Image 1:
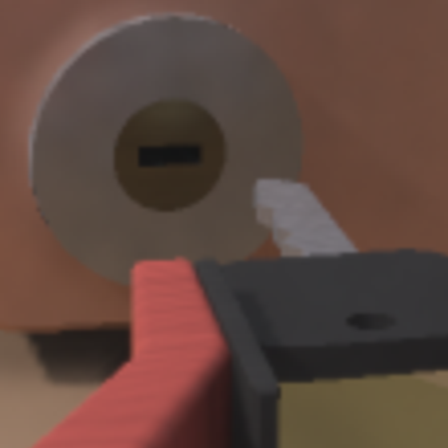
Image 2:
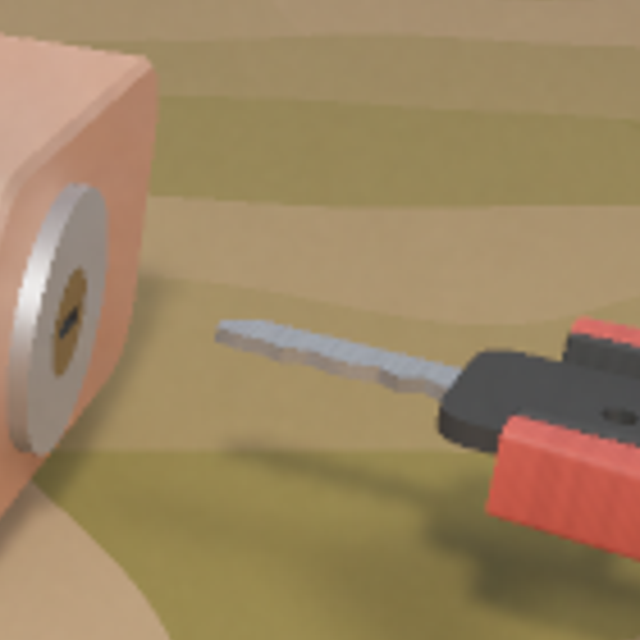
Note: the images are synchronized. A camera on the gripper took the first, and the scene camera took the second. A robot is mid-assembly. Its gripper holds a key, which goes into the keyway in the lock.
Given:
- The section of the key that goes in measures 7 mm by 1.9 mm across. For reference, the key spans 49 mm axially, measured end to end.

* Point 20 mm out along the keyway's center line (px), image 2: [239, 356]
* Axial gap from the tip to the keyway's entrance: 16 mm
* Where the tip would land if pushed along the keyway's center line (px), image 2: [83, 304]
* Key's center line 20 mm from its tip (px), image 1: [306, 245]
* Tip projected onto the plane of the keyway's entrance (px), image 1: [223, 151]
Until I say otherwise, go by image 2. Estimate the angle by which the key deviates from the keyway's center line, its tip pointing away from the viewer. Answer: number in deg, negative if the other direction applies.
6
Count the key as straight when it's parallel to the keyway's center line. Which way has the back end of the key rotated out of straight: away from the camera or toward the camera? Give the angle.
Toward the camera, 6°
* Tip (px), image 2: [219, 330]
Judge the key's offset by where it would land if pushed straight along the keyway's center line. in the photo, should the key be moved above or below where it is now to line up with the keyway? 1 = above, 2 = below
2
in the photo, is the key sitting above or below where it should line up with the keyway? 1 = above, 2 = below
1
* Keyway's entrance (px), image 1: [170, 155]
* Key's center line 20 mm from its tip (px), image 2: [388, 372]
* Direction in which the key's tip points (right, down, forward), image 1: [-0.01, -0.12, 0.99]
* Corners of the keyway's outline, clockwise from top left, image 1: [138, 146], [202, 143], [201, 164], [137, 167]
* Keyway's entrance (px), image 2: [68, 322]
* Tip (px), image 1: [266, 188]
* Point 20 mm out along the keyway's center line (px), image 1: [219, 202]
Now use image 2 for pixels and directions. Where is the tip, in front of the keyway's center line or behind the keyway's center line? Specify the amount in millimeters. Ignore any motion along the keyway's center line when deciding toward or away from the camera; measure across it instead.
6 mm behind
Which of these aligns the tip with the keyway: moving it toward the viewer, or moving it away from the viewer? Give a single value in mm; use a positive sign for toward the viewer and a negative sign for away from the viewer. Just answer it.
6
